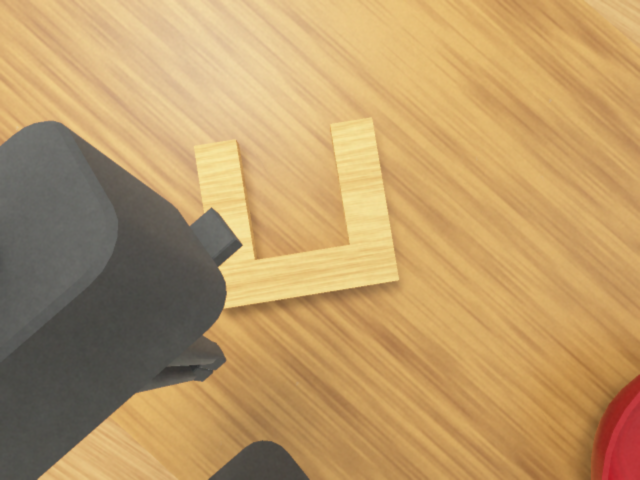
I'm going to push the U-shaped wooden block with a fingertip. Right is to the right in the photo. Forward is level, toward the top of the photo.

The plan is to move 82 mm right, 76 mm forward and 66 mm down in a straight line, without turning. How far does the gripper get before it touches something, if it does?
About 118 mm
